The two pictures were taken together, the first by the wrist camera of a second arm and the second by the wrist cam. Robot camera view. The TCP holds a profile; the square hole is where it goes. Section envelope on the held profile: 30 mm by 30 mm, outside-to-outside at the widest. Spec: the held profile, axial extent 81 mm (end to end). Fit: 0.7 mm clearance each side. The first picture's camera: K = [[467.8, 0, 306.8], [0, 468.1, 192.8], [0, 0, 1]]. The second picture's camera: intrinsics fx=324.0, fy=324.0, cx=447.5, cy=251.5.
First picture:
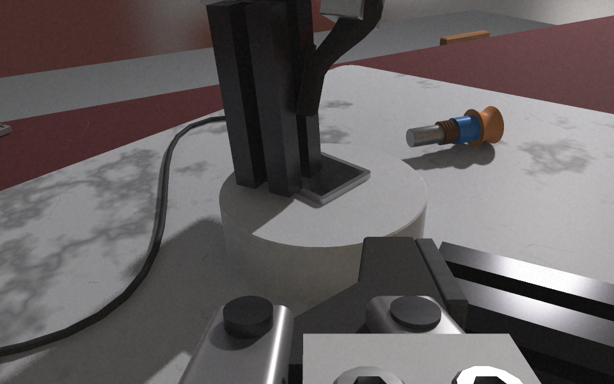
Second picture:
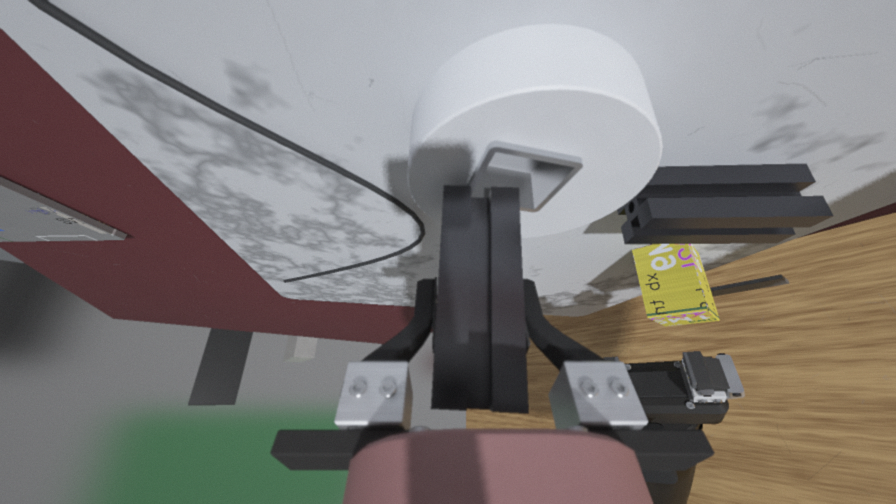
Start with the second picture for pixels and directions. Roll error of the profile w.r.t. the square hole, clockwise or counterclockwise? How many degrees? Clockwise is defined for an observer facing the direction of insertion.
Counterclockwise, 15°

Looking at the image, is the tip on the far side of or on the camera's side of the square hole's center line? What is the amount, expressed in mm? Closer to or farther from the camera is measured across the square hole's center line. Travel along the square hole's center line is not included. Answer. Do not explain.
Far side, 11.4 mm

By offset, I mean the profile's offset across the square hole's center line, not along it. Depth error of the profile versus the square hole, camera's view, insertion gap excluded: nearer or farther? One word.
farther

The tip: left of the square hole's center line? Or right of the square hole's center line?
Left

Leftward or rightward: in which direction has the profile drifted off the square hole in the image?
Leftward

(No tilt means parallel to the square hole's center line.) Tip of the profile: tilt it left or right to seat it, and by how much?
Left by 2°

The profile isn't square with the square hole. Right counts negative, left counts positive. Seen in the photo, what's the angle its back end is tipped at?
2°

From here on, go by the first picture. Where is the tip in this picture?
(280, 176)

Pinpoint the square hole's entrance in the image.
(320, 173)

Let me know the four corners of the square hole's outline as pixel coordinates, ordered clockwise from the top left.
(275, 174), (319, 153), (365, 171), (321, 196)

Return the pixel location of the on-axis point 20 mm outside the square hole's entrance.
(319, 136)

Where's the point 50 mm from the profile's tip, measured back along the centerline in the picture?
(268, 75)

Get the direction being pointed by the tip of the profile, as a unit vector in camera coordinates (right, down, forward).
[0.07, 0.86, 0.51]

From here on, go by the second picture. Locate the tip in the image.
(478, 205)

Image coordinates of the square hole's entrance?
(517, 184)

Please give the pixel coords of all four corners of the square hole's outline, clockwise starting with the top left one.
(495, 152), (575, 167), (534, 209), (468, 199)

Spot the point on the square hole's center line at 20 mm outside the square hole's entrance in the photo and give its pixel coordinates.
(521, 228)

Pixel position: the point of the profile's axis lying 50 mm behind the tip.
(477, 319)

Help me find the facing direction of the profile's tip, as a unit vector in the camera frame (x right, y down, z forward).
[0.04, -0.93, 0.37]

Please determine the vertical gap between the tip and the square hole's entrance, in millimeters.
1.4 mm

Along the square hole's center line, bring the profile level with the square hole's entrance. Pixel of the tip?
(478, 202)

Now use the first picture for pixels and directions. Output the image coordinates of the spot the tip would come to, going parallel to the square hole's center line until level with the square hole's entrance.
(280, 178)

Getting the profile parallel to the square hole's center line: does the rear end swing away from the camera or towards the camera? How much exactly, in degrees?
0°
